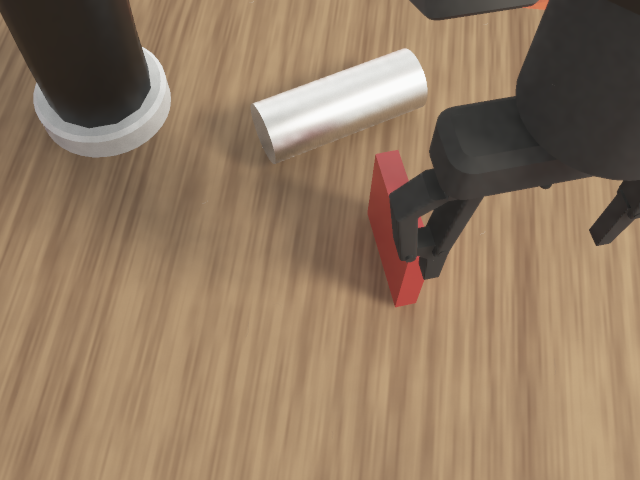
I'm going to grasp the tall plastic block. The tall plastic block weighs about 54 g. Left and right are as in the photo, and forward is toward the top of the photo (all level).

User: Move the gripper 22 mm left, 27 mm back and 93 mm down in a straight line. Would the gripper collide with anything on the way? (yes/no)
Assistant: yes
